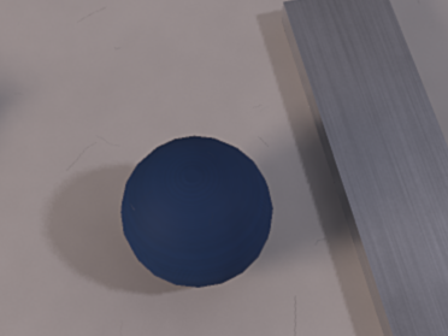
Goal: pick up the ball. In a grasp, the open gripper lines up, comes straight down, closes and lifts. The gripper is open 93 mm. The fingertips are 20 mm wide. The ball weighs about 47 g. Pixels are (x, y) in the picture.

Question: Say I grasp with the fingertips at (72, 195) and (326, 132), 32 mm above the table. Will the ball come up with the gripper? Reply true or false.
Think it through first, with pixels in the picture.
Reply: Way in: clear.
The fingers overlap it by 20 mm from their tips.
Width at the pads: 49 mm
Once gripped, the pads press on it about 15° from head-on.
Weight: about 47 g
Center of mass: (197, 212), 15 mm horizontally from the middle of where it's gripped
The pads can hold that.
Answer: true
